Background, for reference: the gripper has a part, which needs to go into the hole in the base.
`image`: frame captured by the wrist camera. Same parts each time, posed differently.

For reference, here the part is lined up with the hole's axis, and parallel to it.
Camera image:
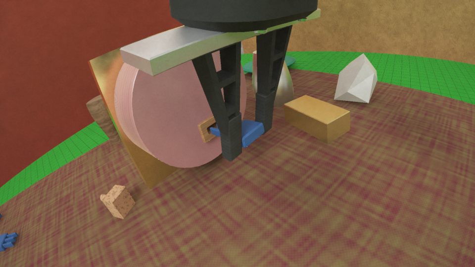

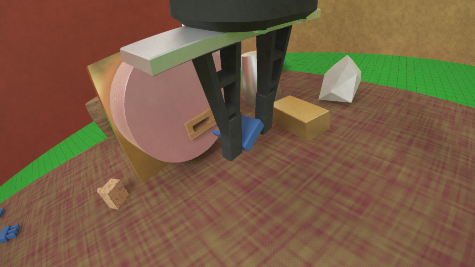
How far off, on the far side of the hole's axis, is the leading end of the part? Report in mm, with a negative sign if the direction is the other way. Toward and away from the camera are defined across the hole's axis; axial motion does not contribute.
-2
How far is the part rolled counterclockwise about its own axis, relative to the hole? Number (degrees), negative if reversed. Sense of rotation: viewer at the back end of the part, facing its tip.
27
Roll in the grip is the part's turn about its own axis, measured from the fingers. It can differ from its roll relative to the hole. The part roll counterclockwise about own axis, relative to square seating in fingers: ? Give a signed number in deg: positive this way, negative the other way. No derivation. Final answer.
27
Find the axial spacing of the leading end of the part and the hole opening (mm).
22 mm

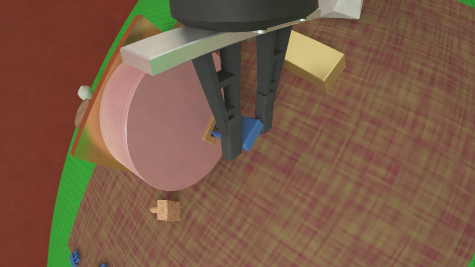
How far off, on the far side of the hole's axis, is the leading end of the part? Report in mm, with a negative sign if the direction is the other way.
0
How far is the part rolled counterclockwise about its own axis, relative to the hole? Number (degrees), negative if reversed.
-14
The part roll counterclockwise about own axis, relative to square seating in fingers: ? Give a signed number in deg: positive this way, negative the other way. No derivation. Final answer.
25
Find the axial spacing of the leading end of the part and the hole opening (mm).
1 mm

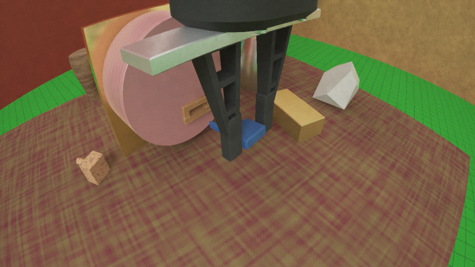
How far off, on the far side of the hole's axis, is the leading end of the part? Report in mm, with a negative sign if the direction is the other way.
0
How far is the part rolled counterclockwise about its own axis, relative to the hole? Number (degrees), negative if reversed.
0
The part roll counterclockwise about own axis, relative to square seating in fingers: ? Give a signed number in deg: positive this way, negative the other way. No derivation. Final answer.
-2
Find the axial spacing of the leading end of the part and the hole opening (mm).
20 mm

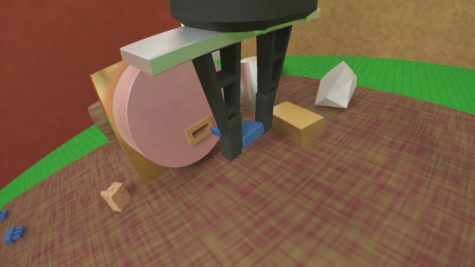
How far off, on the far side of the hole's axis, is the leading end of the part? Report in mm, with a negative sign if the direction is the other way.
-8
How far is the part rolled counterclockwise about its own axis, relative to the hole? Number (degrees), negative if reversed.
0
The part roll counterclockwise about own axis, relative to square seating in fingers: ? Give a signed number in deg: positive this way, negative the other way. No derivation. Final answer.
0
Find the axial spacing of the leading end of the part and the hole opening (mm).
28 mm

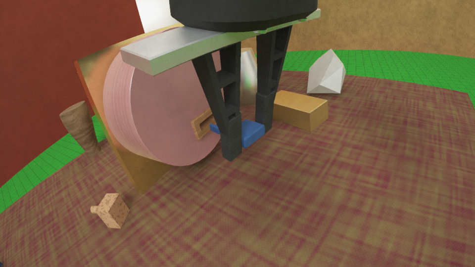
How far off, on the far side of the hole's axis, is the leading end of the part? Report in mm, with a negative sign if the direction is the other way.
0
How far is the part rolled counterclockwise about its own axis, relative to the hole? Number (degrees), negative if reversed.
-3
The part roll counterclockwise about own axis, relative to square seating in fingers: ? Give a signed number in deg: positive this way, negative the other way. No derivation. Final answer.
-4
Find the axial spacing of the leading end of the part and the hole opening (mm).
9 mm
